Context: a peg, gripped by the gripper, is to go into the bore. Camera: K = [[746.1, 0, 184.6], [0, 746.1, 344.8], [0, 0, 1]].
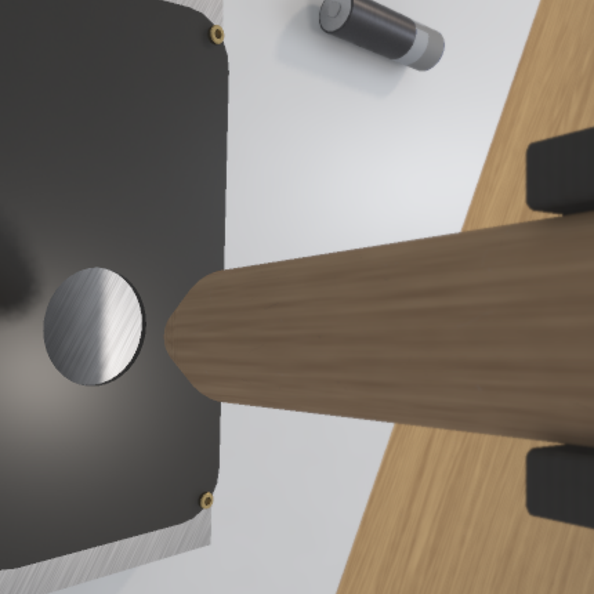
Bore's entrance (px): (97, 327)
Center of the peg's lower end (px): (191, 337)
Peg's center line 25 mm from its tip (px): (262, 335)
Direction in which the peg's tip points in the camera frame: [-0.50, 0.00, 0.86]
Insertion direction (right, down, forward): [-0.61, -0.12, 0.78]
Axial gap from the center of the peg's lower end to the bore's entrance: 41.1 mm
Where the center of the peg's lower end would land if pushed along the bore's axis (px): (91, 319)
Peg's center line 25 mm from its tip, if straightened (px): (276, 351)
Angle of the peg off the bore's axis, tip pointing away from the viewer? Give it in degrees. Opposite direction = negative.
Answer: 9
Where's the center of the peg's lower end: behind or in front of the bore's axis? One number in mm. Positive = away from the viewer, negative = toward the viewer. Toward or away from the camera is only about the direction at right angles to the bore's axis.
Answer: -2.2
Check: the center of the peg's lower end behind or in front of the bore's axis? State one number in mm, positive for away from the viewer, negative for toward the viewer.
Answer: -2.2
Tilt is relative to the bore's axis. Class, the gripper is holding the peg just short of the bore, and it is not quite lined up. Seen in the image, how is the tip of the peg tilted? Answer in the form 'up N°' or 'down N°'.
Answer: down 5°
